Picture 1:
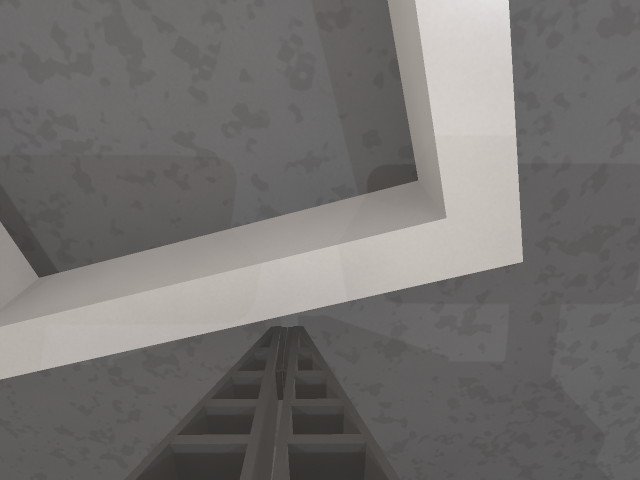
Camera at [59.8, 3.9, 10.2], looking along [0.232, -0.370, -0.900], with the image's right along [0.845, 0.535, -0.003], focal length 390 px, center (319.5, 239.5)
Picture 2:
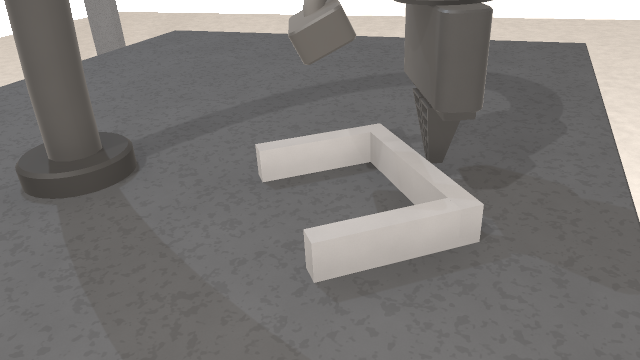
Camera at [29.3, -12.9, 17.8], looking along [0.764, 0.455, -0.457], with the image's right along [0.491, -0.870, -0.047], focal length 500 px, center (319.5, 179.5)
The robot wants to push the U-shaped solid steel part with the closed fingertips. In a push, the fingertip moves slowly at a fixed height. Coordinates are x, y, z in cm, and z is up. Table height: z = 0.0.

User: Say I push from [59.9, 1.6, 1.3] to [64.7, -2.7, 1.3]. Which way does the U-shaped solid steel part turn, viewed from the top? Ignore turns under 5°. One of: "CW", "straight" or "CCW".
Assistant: CW
